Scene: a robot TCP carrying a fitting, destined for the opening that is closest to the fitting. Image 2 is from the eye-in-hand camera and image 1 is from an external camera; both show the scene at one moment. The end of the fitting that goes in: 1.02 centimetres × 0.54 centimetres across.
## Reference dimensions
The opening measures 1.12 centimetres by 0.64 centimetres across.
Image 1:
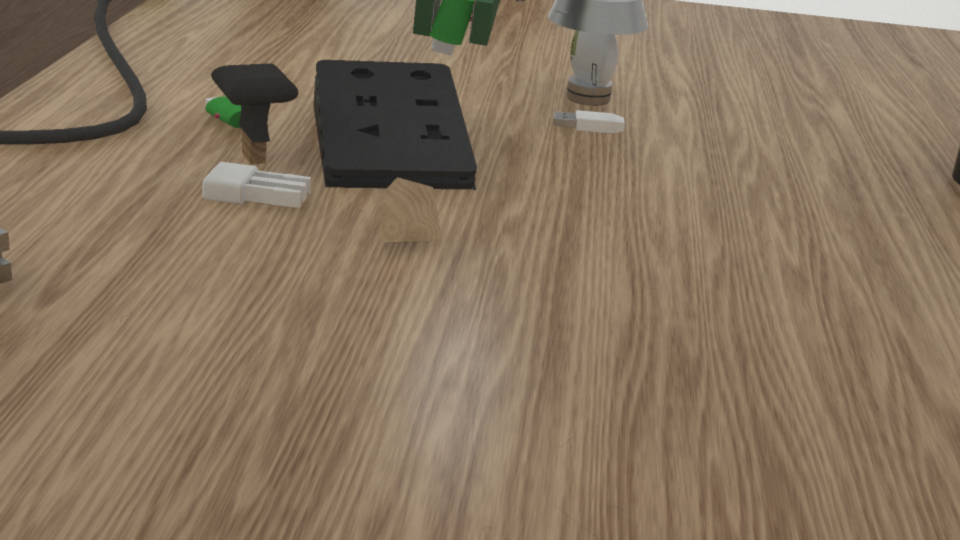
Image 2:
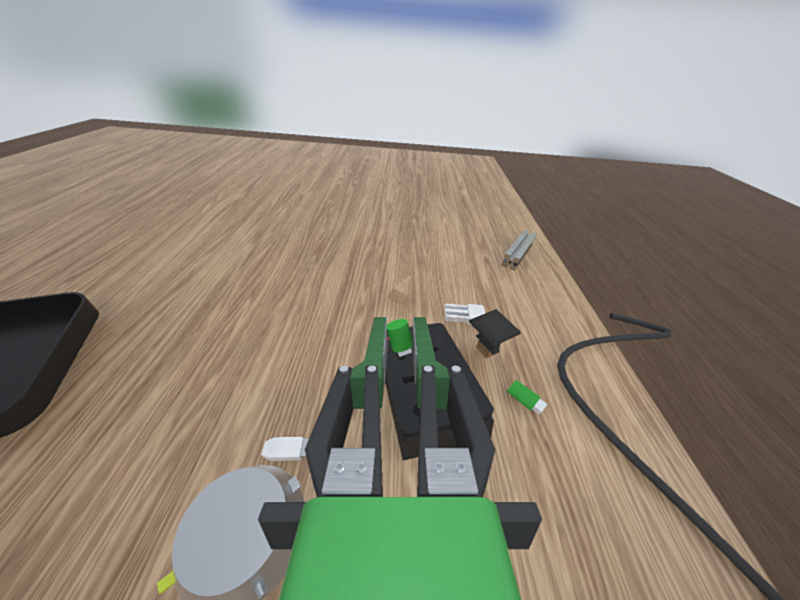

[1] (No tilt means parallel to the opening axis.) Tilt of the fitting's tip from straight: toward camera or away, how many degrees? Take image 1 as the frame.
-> Toward, 4.8°

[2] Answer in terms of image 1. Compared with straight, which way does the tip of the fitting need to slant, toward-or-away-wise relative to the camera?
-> Away from the camera

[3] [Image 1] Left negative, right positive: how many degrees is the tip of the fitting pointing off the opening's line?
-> -13.2°

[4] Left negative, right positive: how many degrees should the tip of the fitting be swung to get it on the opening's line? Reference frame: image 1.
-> 13.2°

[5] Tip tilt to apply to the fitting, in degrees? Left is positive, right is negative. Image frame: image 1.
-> -13.2°

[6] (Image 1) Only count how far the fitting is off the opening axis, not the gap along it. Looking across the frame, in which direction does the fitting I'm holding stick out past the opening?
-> To the right.

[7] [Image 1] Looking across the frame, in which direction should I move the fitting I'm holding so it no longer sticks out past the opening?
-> To the left.

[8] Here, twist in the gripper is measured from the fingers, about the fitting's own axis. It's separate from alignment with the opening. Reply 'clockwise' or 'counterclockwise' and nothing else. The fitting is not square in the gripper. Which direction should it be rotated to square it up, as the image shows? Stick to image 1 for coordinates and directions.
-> clockwise

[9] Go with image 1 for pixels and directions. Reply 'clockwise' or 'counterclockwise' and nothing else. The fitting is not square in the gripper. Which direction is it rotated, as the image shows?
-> counterclockwise
